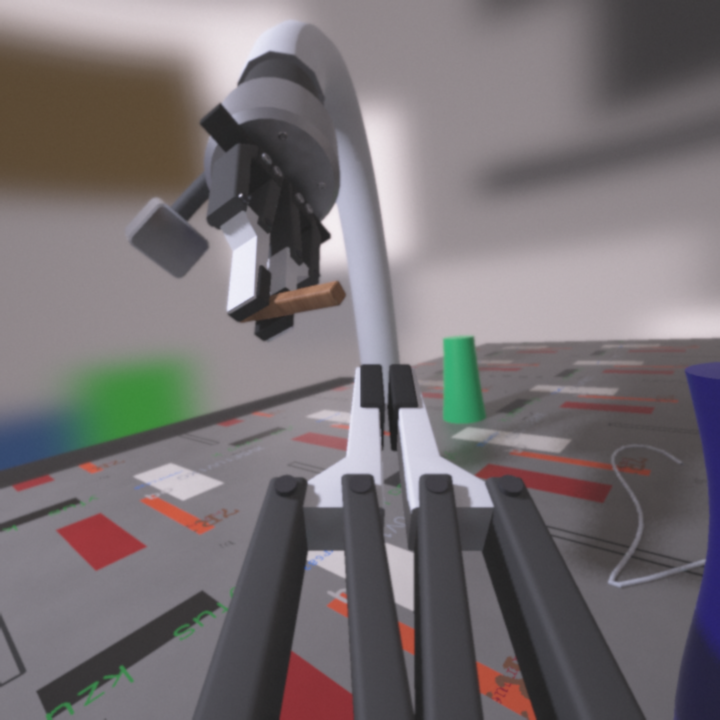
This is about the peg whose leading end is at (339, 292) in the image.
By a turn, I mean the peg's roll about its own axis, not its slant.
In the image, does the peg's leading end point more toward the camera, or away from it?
Toward
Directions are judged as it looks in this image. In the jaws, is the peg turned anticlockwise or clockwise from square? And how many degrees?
Clockwise, 18.1°
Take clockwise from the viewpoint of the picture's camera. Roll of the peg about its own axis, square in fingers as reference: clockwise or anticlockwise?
Clockwise
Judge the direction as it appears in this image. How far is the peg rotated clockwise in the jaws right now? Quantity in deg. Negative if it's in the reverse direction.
18.1
